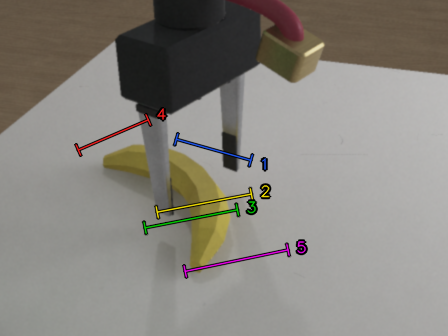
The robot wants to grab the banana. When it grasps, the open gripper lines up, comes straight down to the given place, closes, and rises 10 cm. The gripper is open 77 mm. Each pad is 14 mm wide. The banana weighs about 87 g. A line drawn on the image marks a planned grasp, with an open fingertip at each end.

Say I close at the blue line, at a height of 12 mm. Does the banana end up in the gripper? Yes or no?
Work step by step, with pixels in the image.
Open fingertips: [176, 139] and [250, 160]
Way in: clear.
Between the pads: nothing. They close 21 mm to the side of it.
Answer: No
